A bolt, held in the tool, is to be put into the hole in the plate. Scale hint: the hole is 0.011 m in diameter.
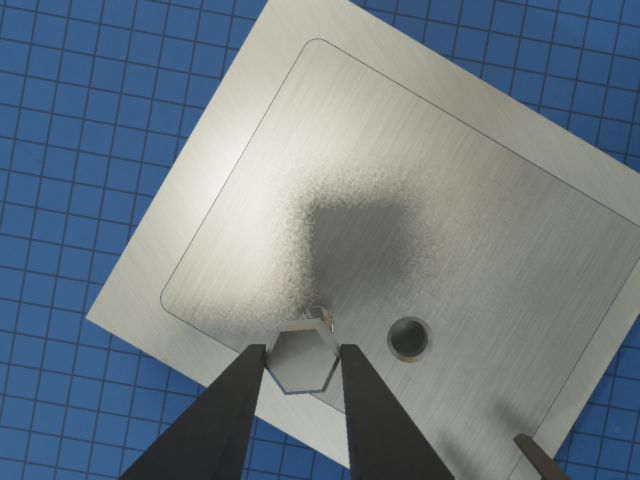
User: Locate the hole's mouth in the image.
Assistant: (410, 339)

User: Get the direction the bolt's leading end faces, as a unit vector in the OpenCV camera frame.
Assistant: [0.07, -0.07, 0.99]

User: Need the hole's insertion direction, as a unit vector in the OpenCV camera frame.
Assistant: [-0.02, -0.03, 1.00]

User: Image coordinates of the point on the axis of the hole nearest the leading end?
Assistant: (413, 343)

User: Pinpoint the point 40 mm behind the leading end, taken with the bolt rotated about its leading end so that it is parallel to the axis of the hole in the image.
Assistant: (318, 349)

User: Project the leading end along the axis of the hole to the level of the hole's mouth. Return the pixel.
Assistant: (316, 319)

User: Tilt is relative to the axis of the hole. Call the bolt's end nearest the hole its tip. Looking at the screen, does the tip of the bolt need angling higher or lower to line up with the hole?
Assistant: Lower

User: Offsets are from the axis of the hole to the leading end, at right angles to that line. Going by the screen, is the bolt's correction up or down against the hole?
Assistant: The correction is down on the screen.

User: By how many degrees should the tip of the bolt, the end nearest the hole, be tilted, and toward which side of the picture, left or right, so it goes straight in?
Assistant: 5° to the left

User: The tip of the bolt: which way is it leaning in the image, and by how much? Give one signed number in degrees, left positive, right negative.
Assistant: -5°

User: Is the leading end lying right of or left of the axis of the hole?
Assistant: Left

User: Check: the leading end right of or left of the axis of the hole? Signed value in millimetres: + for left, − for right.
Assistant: 27.6

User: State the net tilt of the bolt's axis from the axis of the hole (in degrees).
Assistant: 6 degrees
